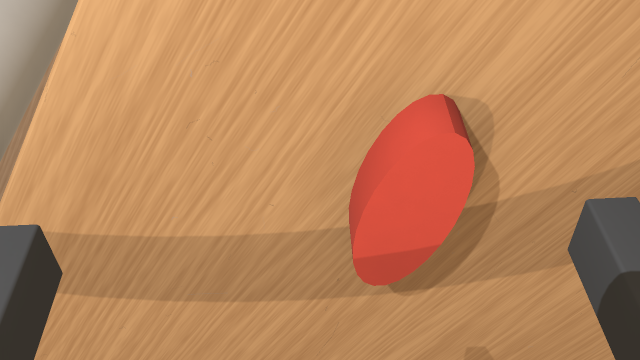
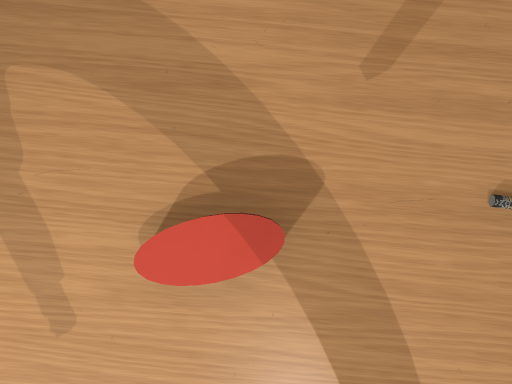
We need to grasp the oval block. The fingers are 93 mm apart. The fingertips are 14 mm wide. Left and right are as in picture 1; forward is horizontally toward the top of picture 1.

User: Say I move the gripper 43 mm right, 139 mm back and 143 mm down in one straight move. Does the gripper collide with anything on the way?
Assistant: No

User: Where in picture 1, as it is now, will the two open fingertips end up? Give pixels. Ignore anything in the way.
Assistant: [300, 210] and [486, 202]

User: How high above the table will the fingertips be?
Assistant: 37 mm

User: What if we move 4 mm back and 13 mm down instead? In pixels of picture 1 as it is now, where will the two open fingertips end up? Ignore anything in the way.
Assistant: [76, 213] and [547, 191]
